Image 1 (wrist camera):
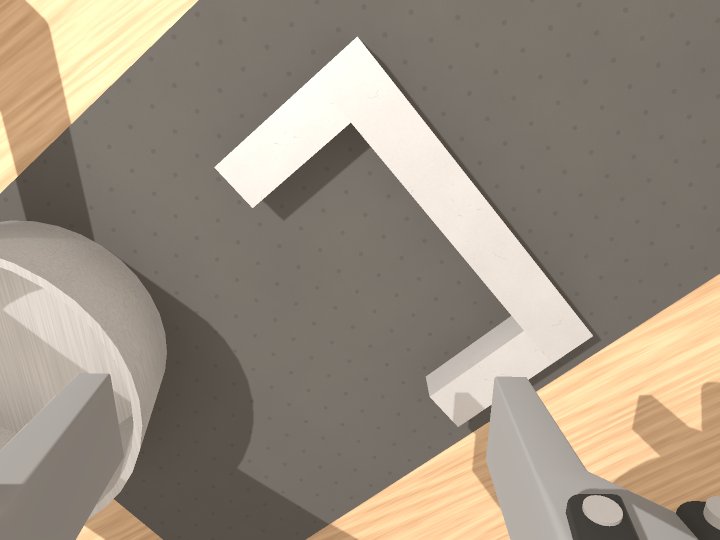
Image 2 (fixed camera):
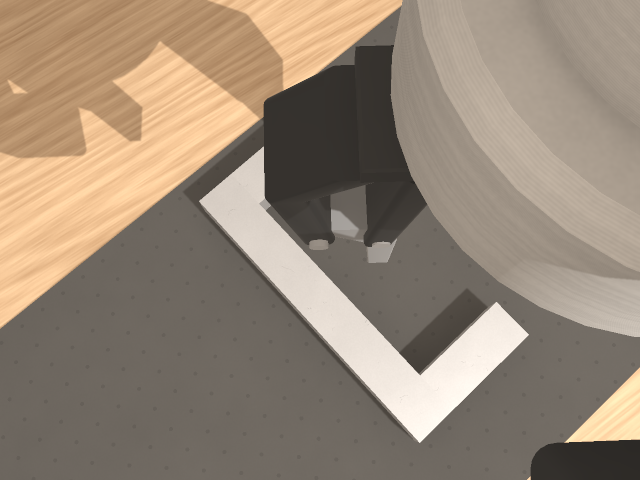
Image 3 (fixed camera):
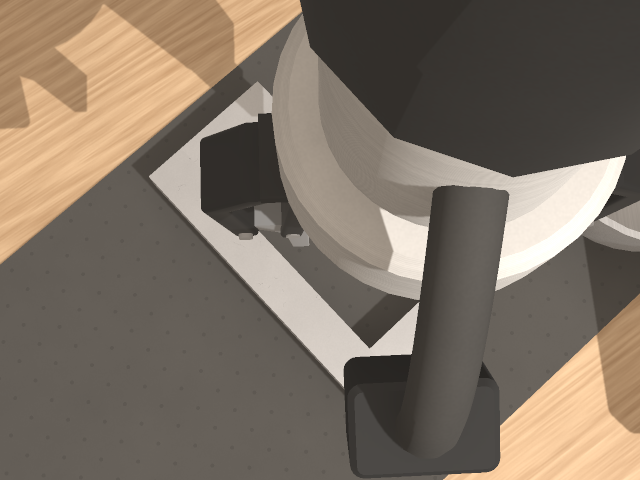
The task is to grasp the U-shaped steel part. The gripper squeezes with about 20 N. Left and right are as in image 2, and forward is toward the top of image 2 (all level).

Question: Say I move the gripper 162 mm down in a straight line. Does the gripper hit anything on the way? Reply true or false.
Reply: true
